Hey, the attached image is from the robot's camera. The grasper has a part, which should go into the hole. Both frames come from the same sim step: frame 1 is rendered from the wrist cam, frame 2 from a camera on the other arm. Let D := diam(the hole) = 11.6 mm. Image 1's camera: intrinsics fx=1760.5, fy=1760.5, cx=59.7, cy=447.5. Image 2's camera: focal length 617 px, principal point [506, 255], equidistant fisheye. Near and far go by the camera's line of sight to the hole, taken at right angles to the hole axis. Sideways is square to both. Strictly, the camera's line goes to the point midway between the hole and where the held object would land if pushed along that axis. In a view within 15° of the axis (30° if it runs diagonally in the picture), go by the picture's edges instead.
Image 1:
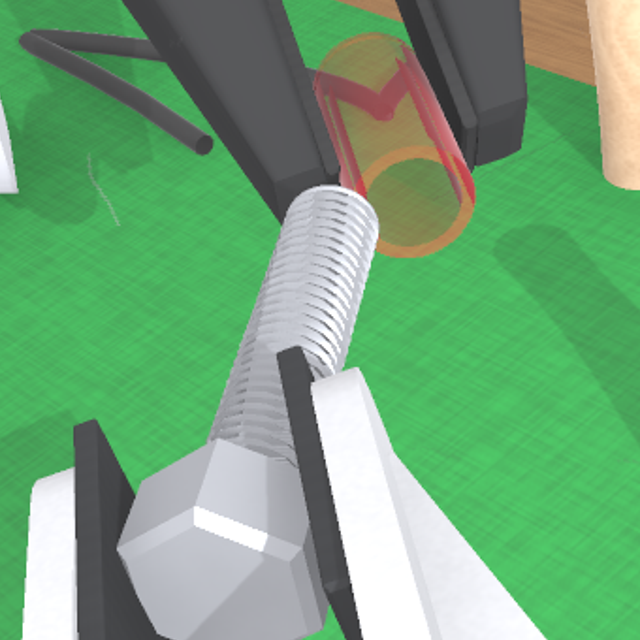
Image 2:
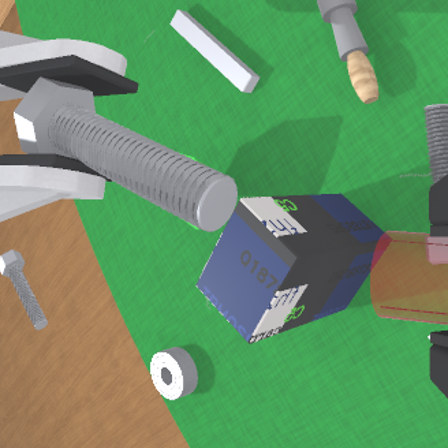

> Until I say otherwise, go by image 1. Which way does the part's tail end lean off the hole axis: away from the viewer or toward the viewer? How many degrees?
0°
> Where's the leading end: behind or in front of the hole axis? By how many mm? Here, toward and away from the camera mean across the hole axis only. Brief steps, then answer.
Image 1: leading end at [332, 223], hole at [412, 203]
Image 2: leading end at [219, 205], hole at [386, 274]
Let g be the gap along the axis, d the offset away from image 1's camera, and s the offset to the right in image 1
s ≈ -8.9 mm
In image 1 it looks -1.1 mm out along the axis: 0.48 g + 0.87 d + 0.04 s = -1.1
In image 2 it looks 28.7 mm out along the axis: 0.94 g - 0.34 d - 0.01 s = 28.7
Solving: g = 25.1 mm, d = -14.7 mm
Answer: 14.7 mm in front
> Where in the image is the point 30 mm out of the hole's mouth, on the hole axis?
[462, 333]
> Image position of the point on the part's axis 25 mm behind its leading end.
[287, 371]
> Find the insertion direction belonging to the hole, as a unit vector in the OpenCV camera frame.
[-0.01, -0.57, 0.82]
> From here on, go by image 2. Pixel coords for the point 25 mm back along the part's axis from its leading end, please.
[125, 157]
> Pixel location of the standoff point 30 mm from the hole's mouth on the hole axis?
[238, 259]
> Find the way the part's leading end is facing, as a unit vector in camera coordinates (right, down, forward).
[0.91, 0.39, -0.16]
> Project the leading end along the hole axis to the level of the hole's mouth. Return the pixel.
[357, 213]
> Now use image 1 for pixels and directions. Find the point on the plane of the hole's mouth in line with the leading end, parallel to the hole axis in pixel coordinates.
[303, 122]
